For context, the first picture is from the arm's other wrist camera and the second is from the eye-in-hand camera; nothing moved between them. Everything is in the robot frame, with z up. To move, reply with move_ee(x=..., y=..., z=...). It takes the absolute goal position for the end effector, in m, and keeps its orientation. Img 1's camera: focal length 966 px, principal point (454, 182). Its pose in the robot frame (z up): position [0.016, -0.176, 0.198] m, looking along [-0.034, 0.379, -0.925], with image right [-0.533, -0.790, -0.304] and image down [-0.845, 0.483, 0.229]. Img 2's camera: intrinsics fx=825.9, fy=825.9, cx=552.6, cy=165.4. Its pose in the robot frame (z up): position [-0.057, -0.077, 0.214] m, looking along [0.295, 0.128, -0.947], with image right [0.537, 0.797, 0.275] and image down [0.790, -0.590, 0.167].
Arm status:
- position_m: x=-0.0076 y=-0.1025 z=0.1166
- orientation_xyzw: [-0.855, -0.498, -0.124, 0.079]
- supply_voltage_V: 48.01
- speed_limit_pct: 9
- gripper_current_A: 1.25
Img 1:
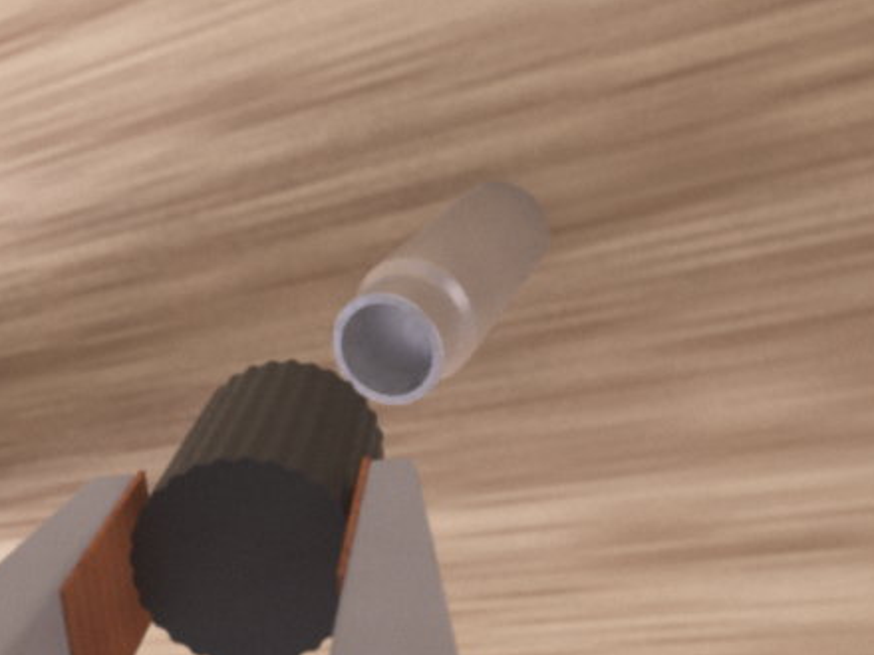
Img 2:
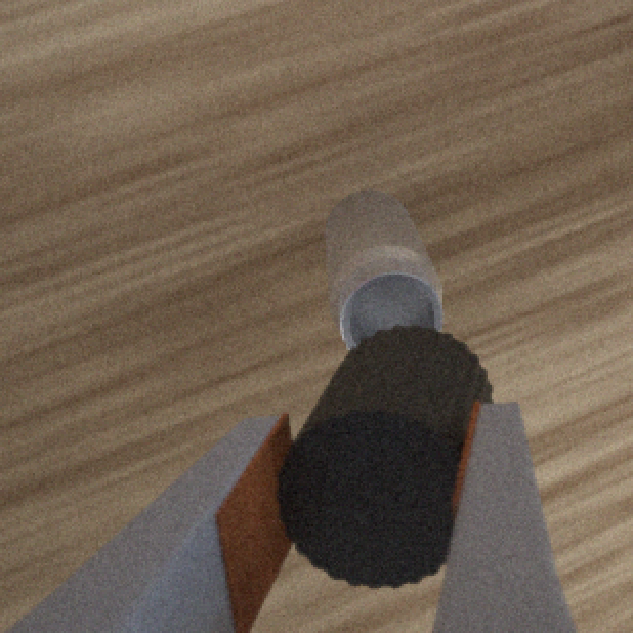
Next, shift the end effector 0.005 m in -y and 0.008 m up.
move_ee(x=-0.0076, y=-0.1075, z=0.1246)

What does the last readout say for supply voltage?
48.01 V
